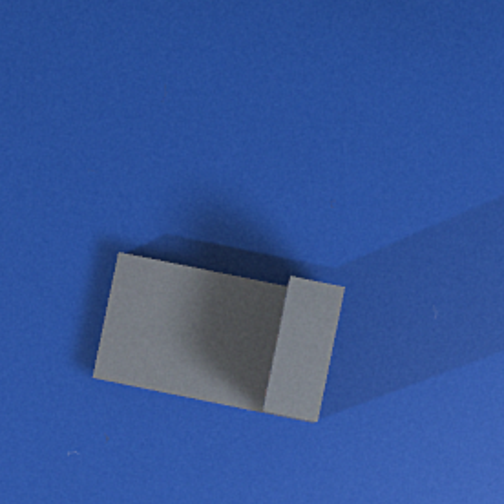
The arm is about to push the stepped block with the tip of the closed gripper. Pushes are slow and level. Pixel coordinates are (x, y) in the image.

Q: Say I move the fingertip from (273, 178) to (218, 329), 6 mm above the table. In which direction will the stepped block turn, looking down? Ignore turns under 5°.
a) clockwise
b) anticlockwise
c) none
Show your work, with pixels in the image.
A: In the image, it goes mostly down.
The center of mass is at (253, 344).
The push's line passes left of the center of mass.
Pushing down, left of the center of mass, turns it counterclockwise.
Answer: b
